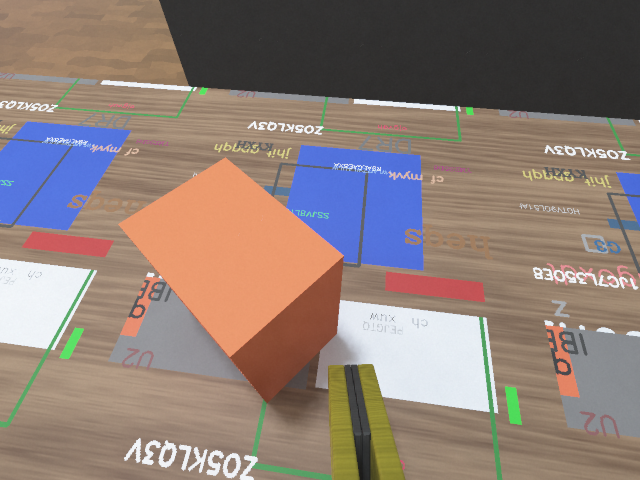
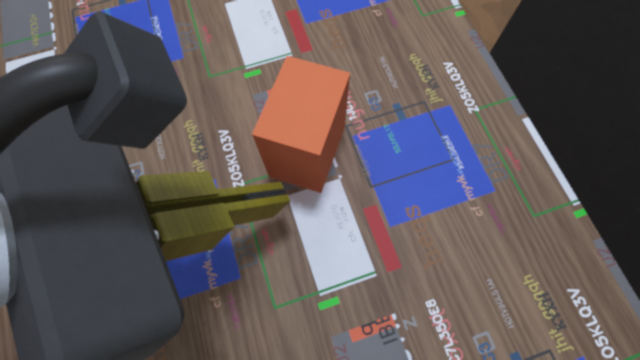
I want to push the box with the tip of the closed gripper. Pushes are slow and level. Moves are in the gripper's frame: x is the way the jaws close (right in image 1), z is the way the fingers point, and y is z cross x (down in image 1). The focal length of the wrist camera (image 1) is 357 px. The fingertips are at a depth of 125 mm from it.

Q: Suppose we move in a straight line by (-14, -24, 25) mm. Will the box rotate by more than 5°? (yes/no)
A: yes
